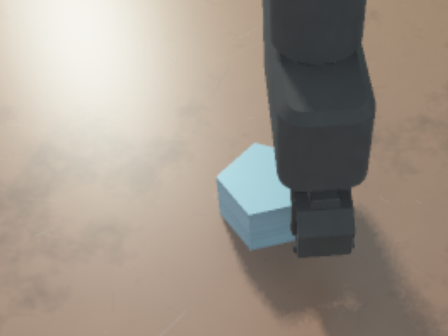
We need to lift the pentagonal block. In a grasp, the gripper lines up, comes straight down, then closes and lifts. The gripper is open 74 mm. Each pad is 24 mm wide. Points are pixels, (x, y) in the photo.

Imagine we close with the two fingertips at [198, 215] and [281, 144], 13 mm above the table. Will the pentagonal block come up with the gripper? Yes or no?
Yes
